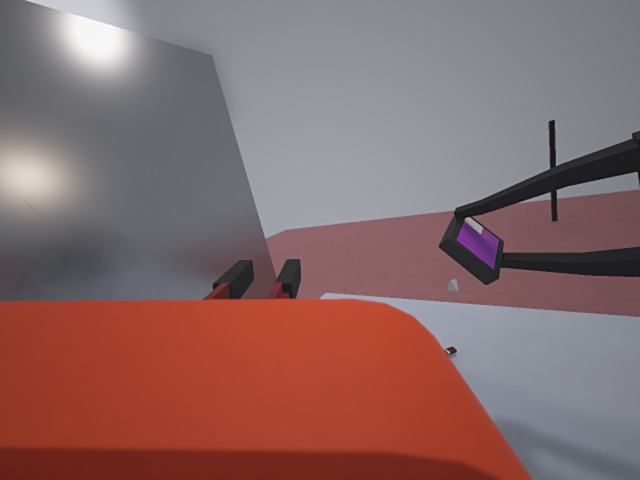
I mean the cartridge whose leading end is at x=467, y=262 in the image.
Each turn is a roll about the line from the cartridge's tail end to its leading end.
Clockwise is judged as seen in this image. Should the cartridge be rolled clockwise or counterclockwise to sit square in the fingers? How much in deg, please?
Clockwise, 31°
